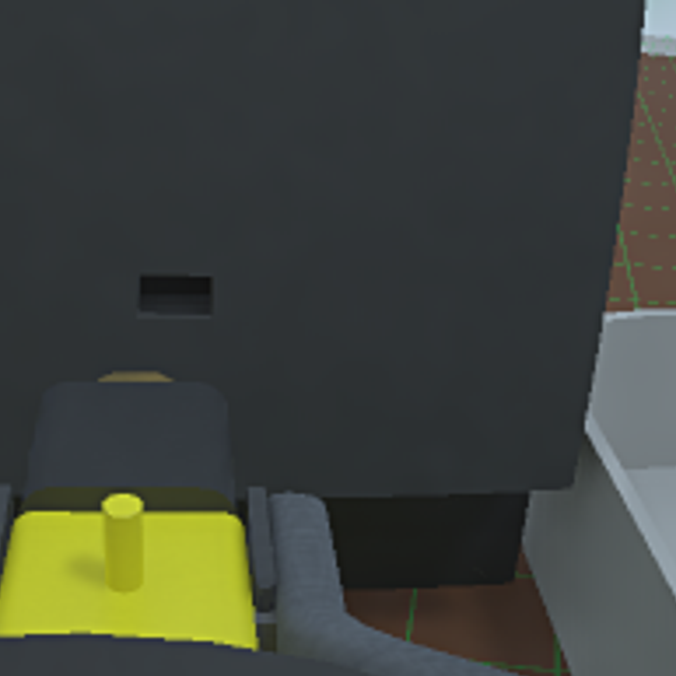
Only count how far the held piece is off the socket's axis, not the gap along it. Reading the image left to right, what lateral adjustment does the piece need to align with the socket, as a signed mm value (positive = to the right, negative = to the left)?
+5 mm
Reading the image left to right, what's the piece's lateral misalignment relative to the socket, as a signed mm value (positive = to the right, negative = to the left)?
-5 mm
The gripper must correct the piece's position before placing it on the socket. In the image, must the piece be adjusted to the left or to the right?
To the right
